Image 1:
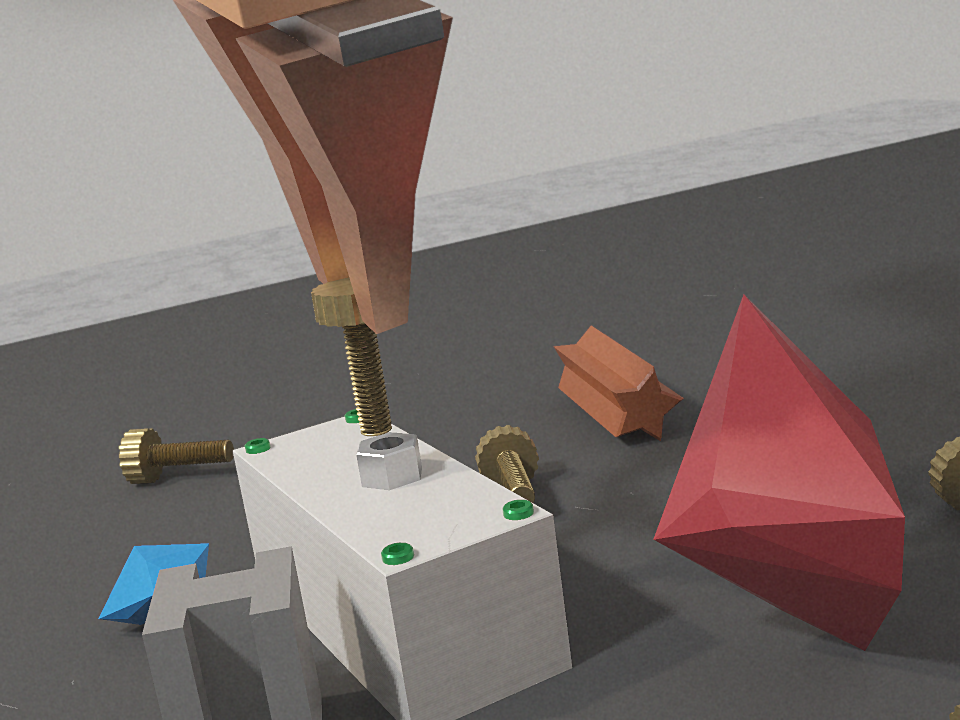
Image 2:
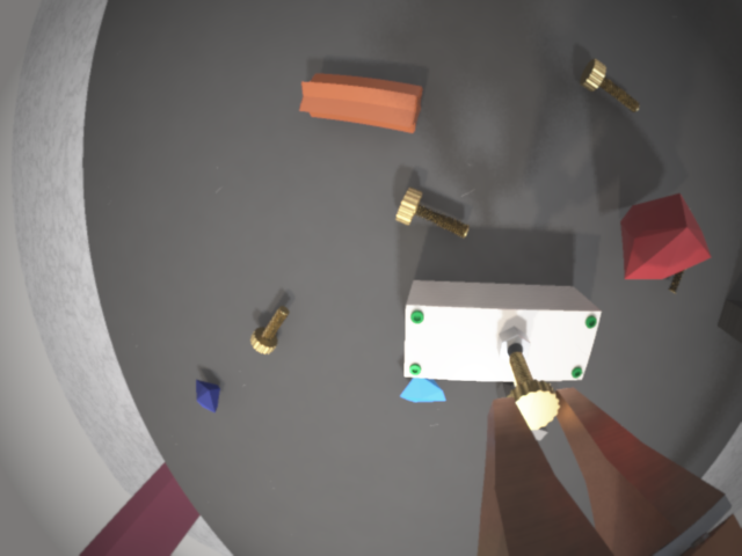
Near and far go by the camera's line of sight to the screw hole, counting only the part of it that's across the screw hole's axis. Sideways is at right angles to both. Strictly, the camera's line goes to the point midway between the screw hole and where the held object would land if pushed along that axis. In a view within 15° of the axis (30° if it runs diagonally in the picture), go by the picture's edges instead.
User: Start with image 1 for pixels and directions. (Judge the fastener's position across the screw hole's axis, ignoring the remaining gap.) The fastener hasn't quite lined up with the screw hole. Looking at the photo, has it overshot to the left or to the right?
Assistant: It has overshot to the left.
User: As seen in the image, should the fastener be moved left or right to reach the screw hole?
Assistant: Right
